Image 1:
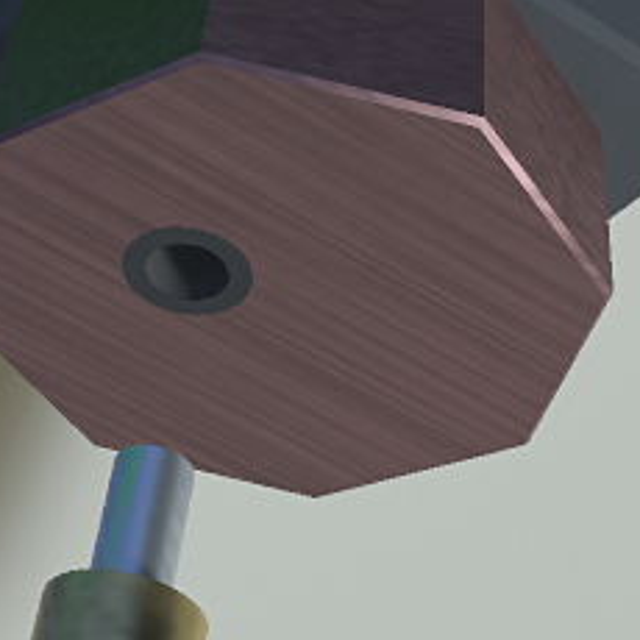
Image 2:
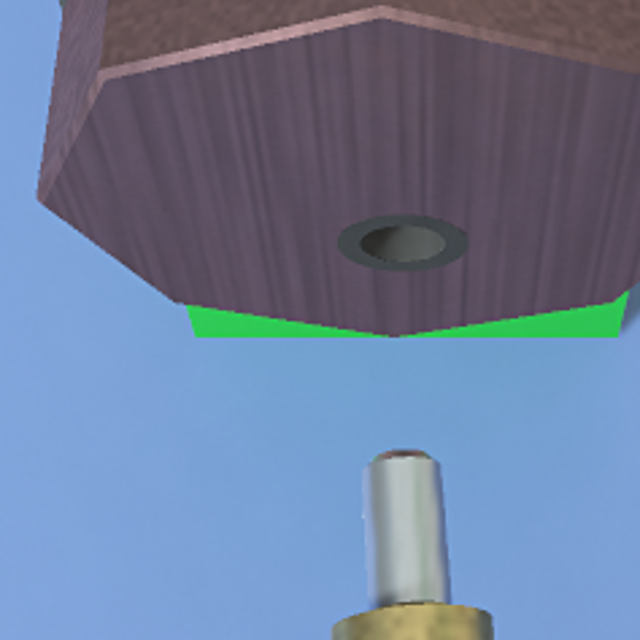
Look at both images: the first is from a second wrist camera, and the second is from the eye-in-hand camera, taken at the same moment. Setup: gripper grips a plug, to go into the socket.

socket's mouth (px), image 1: [187, 271]
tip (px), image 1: [156, 457]
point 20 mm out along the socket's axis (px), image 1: [147, 507]
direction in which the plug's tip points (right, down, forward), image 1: [0.20, -0.67, 0.71]
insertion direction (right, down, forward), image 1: [0.16, -0.63, 0.76]
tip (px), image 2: [400, 458]
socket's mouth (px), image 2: [402, 243]
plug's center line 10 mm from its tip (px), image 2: [410, 609]
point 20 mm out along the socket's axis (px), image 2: [400, 515]
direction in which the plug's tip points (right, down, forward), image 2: [-0.07, -0.83, 0.56]
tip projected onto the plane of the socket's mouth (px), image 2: [402, 243]
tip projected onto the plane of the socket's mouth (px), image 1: [187, 272]
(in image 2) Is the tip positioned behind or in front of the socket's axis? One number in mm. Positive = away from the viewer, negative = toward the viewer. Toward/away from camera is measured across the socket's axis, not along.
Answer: -0.1
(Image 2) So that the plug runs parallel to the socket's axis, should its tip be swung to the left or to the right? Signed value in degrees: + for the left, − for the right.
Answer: -4
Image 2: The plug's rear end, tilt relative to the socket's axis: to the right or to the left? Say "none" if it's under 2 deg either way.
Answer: right
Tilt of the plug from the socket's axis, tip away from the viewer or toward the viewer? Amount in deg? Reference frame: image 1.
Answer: toward, 4 deg
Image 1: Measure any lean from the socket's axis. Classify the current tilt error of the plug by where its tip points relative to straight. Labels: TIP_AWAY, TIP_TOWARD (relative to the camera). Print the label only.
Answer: TIP_TOWARD
